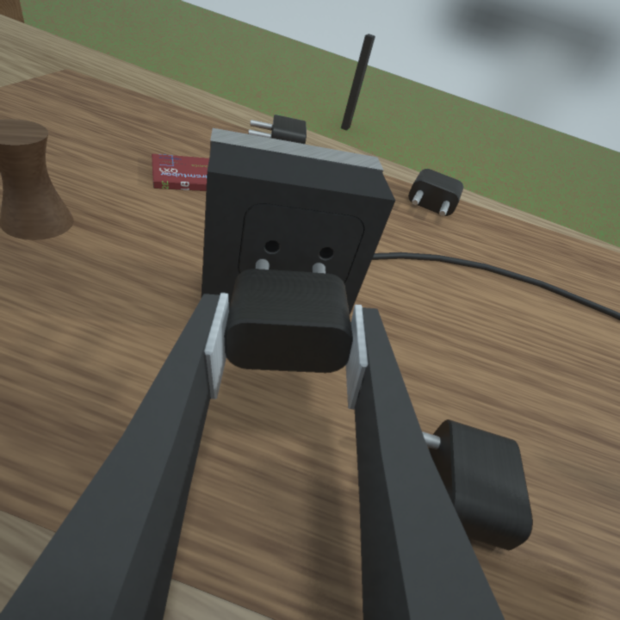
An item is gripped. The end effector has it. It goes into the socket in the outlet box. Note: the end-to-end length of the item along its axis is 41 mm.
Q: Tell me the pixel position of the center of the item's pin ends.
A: (290, 265)
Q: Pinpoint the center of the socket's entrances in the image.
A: (299, 250)
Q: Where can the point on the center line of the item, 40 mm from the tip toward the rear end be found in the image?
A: (288, 347)
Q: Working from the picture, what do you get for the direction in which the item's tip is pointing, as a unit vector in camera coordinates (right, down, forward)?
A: [-0.02, -0.62, 0.78]
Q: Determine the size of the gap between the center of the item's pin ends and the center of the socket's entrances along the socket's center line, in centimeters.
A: 0.4 cm
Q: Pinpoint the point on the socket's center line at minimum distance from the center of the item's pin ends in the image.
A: (300, 258)
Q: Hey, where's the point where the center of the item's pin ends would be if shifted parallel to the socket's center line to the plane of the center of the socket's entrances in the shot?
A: (289, 257)
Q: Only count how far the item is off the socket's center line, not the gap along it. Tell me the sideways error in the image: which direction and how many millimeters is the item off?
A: Left, 4 mm
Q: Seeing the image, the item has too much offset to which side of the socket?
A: The left
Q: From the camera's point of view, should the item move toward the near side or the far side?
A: Toward the near side.
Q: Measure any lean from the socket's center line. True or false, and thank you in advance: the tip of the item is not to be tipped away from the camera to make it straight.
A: True
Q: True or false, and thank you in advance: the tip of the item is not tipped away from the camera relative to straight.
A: False
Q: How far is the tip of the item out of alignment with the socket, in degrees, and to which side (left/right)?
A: 4 degrees, right
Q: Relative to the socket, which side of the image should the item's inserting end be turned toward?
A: Left
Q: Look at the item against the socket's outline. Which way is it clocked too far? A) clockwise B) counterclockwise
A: B
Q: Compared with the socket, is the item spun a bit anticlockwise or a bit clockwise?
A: anticlockwise
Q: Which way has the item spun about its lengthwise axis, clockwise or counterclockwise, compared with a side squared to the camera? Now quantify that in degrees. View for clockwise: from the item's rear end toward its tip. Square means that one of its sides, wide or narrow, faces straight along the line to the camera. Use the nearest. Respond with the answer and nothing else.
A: Clockwise, 2 degrees
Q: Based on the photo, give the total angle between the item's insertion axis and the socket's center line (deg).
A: 8 degrees
